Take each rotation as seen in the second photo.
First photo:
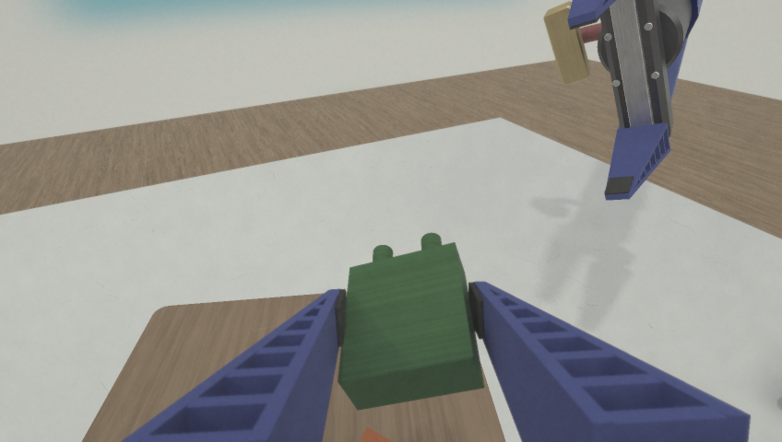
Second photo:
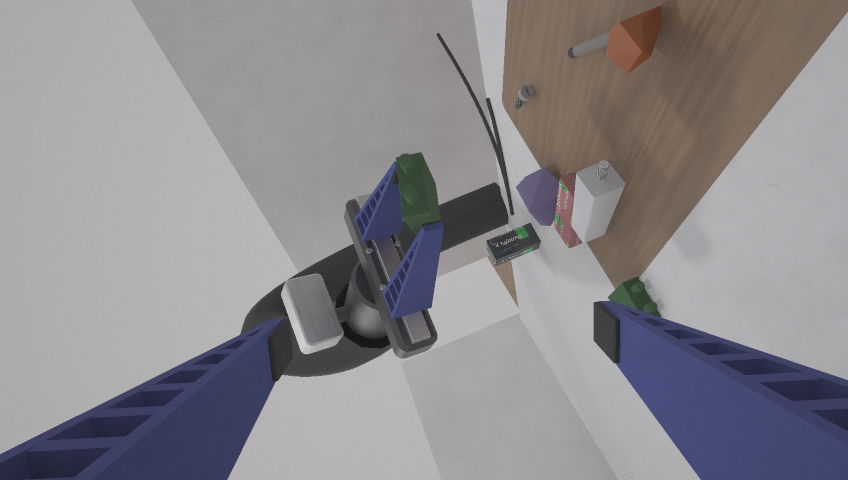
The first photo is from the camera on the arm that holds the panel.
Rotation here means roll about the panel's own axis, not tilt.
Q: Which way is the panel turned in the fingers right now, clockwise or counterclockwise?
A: clockwise

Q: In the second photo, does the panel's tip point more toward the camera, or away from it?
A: toward

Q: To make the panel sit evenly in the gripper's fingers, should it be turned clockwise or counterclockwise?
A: counterclockwise
